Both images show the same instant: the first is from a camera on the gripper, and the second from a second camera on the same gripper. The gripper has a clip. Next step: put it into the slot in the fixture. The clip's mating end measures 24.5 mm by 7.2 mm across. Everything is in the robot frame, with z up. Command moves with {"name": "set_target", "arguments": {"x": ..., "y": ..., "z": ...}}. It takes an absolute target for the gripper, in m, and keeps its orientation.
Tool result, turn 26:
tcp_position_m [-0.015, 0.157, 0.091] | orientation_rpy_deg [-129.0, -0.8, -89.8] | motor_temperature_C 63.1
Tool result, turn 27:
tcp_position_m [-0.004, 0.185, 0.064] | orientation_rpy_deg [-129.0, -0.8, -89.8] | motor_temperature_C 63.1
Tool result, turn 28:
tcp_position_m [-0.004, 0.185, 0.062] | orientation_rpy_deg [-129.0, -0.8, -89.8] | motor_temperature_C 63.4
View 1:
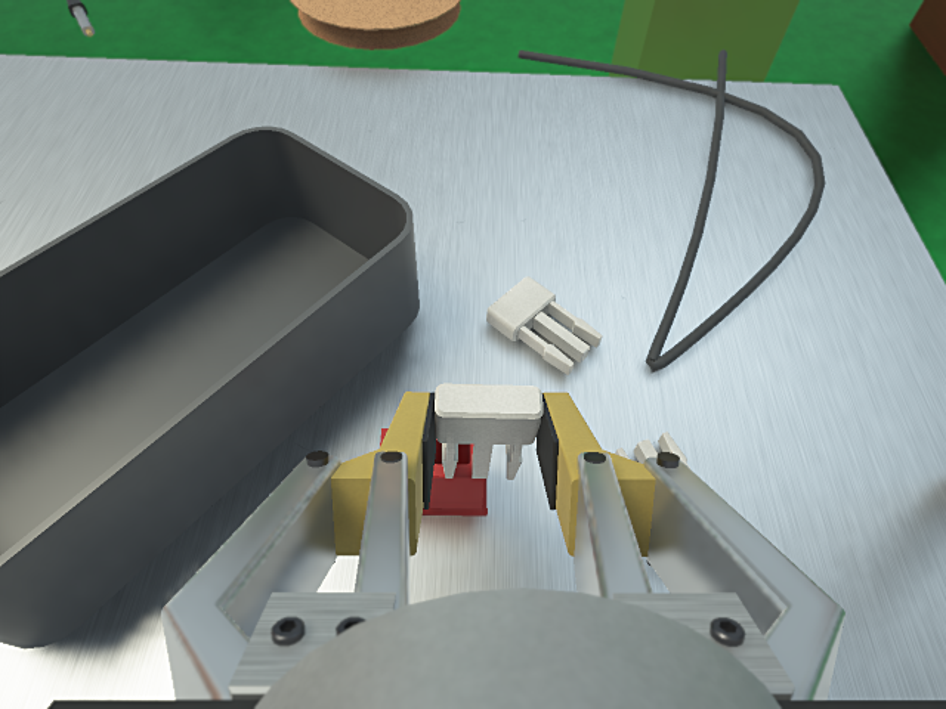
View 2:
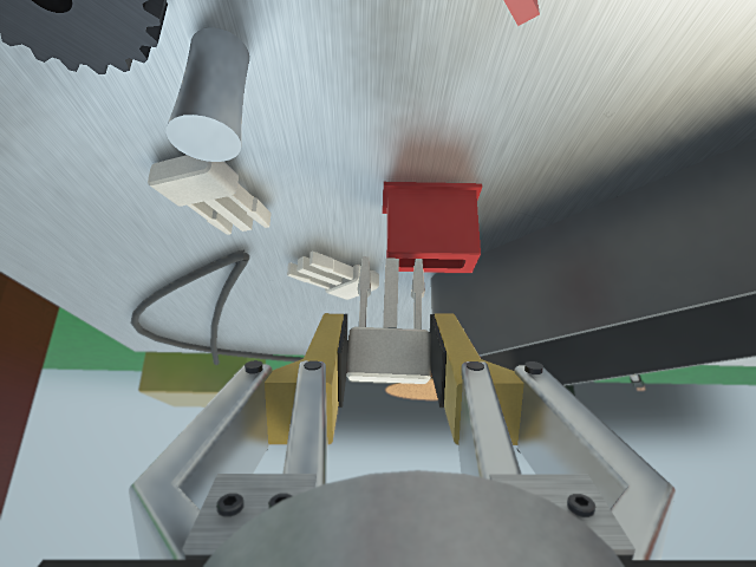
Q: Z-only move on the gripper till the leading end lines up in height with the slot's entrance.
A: {"name": "set_target", "arguments": {"x": -0.004, "y": 0.185, "z": 0.059}}
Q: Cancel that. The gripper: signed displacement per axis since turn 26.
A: [0.011, 0.028, -0.029]
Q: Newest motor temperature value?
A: 63.4 C
